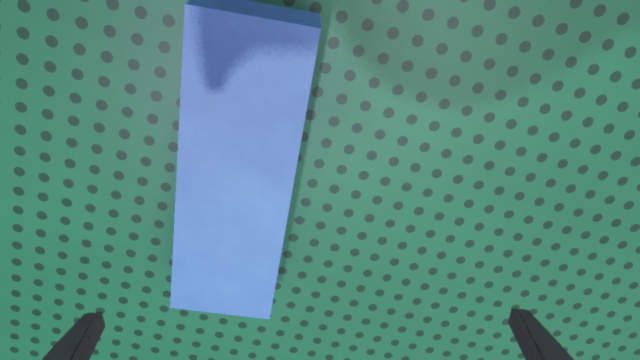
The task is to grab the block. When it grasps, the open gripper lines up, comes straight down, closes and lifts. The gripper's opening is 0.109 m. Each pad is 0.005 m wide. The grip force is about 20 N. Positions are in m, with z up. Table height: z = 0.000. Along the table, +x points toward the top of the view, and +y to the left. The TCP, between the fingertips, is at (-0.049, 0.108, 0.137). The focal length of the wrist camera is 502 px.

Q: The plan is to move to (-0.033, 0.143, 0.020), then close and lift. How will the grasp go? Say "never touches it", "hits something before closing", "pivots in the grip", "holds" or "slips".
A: holds
